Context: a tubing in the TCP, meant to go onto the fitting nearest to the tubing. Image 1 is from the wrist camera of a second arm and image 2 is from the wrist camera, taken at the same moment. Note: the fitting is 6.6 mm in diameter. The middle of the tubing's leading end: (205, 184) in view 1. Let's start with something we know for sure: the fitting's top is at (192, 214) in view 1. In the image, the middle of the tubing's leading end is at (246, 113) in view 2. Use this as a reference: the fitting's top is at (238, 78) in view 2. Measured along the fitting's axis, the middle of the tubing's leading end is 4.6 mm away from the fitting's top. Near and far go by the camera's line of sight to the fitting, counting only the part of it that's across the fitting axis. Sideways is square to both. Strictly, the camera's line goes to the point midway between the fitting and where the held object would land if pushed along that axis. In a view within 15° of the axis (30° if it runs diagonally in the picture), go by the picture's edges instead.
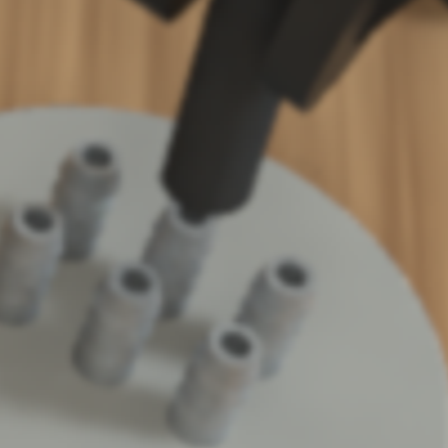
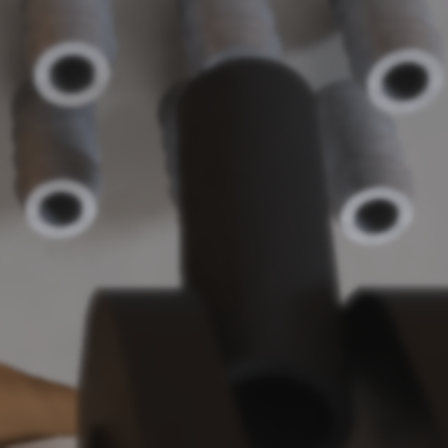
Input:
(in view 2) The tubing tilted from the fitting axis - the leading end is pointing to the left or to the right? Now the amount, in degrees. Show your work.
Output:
Leading end at (246, 113)
30 mm back along its center line: (268, 416)
If it were straight, that would be at (312, 414)
The difference has a component of 43.6 px to the left
At about 18.63 px/mm, that's 43.6 / 18.63 = 2.3 mm
Its back end leans asin(2.3 / 30) = 4° that way, so its leading end points to the right
=> right, 4 degrees
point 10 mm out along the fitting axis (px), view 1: (220, 150)
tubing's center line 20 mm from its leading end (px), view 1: (249, 39)
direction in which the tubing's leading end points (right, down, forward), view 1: [-0.02, 0.64, 0.76]
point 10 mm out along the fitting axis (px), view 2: (256, 160)
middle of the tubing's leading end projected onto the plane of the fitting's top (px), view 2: (237, 76)
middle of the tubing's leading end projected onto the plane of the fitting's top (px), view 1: (193, 213)
